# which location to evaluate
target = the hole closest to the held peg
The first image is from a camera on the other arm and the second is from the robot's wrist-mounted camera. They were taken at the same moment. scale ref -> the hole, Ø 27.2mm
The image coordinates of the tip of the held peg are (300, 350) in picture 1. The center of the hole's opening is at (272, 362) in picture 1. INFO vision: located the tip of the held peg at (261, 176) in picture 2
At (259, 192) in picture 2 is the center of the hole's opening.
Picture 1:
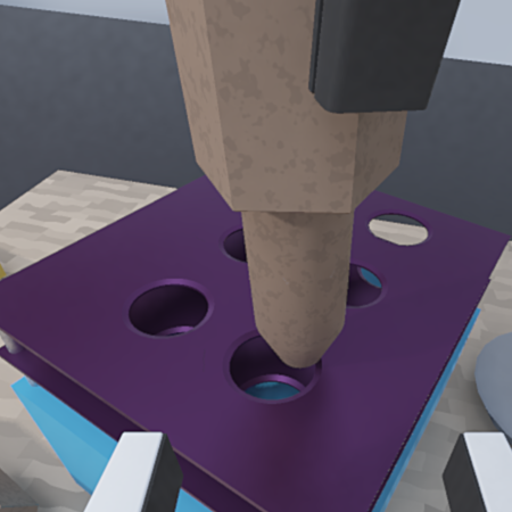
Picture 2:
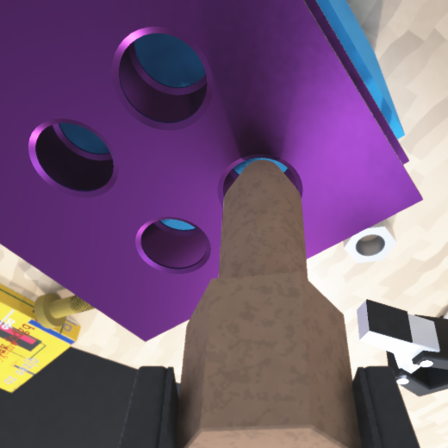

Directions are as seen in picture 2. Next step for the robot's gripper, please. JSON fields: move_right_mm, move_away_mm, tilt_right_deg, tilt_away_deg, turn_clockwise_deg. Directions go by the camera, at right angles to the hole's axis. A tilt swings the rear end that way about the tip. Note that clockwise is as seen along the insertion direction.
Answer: {"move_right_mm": -0.6, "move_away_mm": 9.0, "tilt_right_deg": -1, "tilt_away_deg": -4, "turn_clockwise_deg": 0}
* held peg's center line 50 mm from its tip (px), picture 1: (298, 211)
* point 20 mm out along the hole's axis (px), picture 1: (273, 316)
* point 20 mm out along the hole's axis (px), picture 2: (259, 227)
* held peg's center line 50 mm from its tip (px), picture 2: (263, 287)
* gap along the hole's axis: 3.2 mm
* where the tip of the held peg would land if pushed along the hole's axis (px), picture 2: (261, 171)
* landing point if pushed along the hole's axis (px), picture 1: (300, 357)
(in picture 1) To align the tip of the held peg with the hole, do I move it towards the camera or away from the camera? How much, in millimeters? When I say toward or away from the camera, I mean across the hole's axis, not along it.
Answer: towards, 2.6 mm
